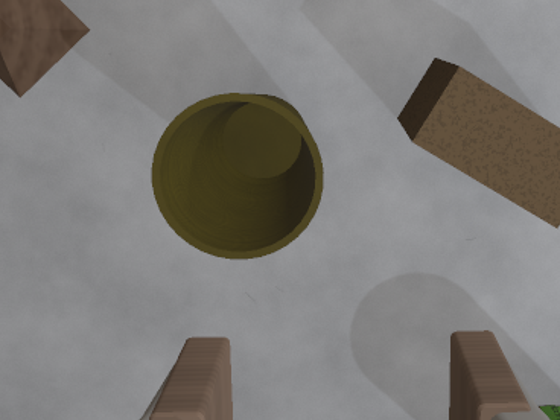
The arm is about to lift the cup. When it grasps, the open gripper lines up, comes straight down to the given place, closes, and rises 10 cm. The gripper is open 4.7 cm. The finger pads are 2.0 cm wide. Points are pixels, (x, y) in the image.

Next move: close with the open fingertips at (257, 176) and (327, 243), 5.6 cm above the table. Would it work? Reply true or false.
true
